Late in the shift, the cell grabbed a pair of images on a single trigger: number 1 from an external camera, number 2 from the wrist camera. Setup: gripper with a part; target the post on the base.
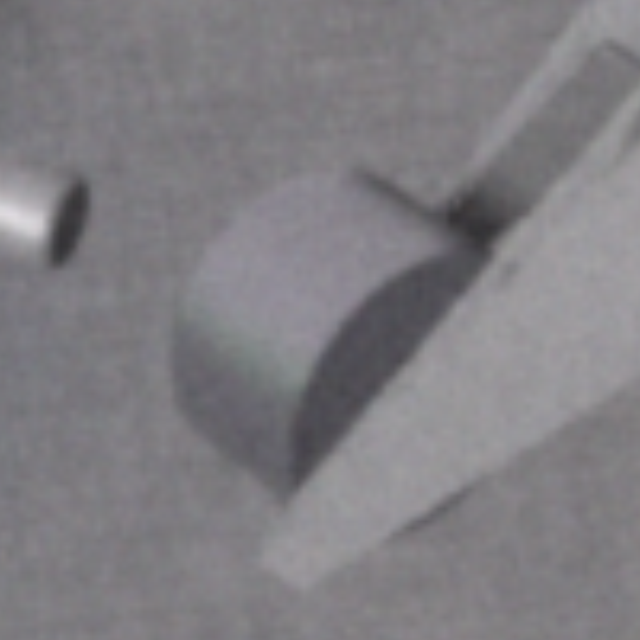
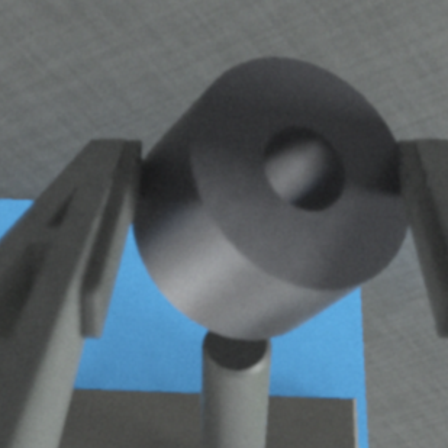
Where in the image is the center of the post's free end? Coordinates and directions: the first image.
(69, 225)

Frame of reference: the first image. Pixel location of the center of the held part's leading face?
(295, 310)

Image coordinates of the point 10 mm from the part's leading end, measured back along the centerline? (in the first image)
(367, 361)

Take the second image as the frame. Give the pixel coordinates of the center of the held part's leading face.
(236, 225)

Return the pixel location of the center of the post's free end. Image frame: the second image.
(237, 344)

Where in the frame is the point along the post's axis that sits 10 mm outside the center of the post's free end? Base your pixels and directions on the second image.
(239, 297)

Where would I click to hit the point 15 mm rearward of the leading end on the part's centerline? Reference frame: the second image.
(296, 175)

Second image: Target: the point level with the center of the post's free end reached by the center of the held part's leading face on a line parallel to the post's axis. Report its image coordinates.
(232, 332)

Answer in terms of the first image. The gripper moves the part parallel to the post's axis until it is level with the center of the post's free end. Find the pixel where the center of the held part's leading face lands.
(73, 232)

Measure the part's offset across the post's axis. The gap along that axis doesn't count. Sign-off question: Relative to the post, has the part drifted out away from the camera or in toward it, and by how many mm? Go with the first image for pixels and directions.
Out away from the camera, 1.8 mm

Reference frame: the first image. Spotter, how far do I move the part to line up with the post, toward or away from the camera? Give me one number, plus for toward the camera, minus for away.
+1.8 mm

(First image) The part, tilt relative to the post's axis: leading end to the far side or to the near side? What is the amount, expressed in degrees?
far side, 26 degrees

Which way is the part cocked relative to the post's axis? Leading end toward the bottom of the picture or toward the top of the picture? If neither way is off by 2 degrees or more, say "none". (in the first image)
up

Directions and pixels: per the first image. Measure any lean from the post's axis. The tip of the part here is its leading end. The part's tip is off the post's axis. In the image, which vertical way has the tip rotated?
Up

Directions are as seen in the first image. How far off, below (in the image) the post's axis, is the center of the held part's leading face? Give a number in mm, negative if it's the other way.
0.5

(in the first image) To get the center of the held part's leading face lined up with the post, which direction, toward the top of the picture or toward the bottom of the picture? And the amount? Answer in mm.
up, 0.5 mm

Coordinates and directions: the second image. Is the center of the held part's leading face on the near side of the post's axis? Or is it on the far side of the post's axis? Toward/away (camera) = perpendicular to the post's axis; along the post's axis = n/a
far side

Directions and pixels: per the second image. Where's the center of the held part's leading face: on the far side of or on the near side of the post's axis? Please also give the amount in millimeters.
far side, 1.7 mm
